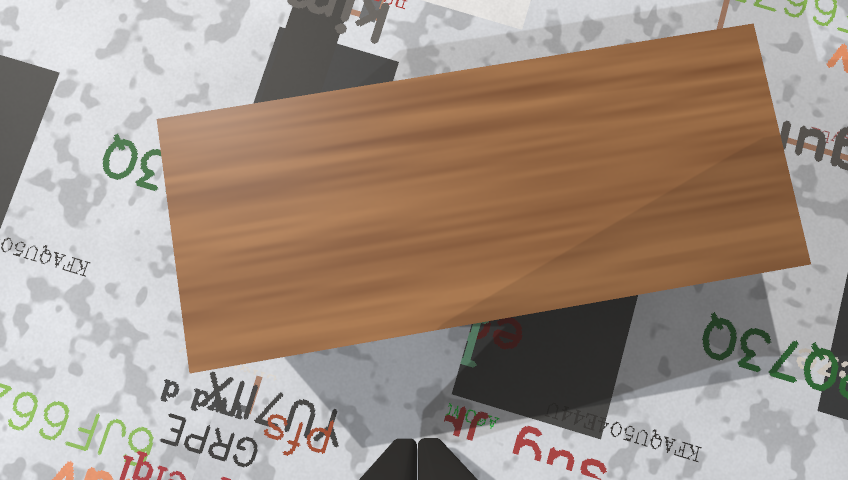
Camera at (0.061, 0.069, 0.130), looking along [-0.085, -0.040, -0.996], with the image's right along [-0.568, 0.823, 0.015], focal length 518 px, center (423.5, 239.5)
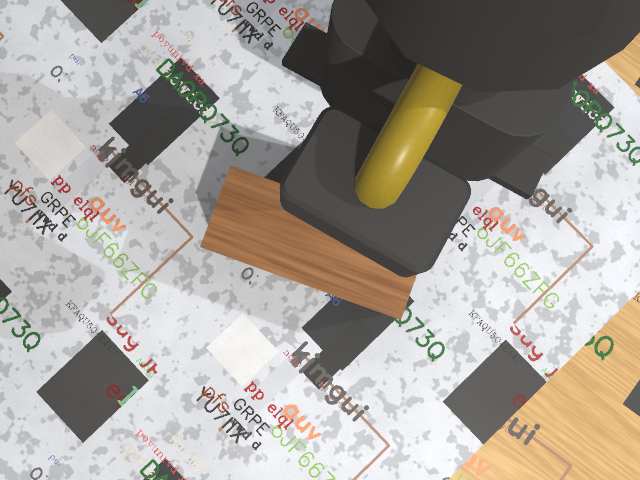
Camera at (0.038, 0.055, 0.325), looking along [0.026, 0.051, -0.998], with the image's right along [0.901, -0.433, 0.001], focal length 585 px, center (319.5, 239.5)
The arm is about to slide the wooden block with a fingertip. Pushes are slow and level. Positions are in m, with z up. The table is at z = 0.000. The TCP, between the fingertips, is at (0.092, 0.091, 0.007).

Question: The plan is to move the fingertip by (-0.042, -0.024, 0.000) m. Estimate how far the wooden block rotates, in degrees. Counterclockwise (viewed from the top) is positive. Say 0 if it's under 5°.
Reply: -12
